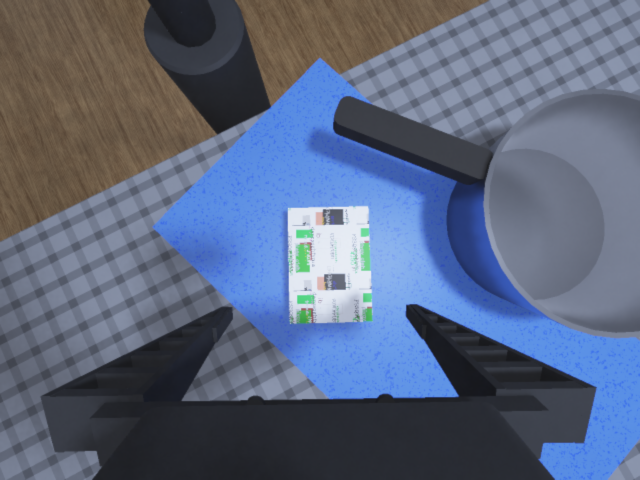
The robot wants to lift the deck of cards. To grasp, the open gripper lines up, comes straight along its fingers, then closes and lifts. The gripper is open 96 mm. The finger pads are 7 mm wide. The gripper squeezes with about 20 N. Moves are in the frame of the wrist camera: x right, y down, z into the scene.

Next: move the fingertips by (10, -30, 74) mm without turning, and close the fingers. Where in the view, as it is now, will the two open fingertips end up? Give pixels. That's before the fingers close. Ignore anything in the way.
(274, 252) and (387, 251)

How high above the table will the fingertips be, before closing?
14 mm

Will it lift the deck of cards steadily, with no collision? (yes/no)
yes
